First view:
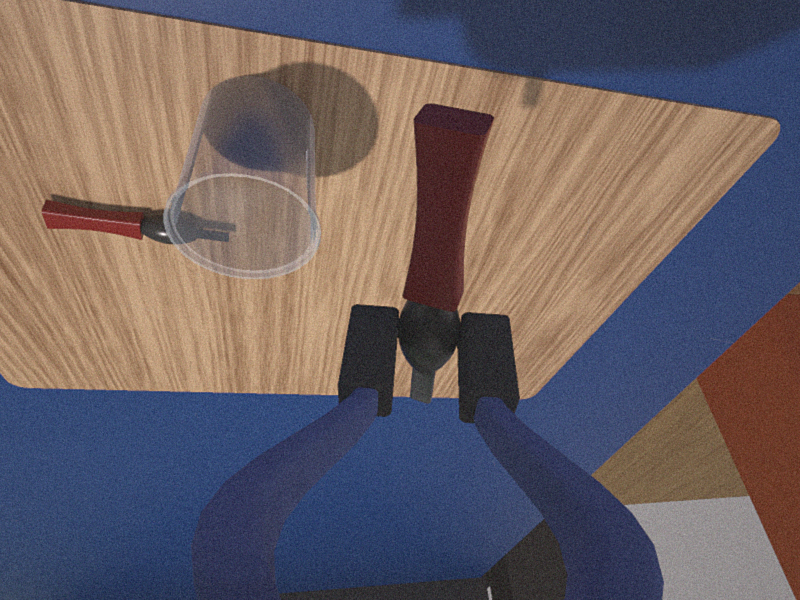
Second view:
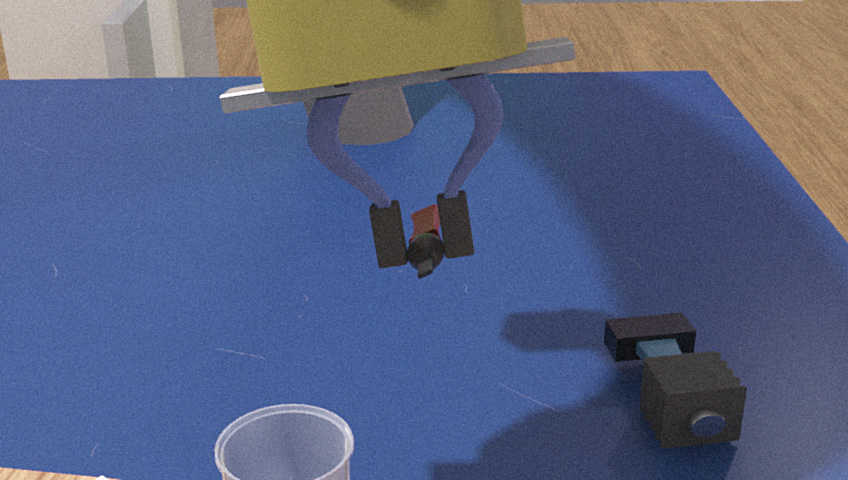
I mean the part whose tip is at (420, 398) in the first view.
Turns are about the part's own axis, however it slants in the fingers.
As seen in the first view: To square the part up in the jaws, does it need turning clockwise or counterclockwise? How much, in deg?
Counterclockwise, 16°
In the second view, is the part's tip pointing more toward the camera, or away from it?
Toward
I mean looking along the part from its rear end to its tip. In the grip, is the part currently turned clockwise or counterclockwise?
Clockwise
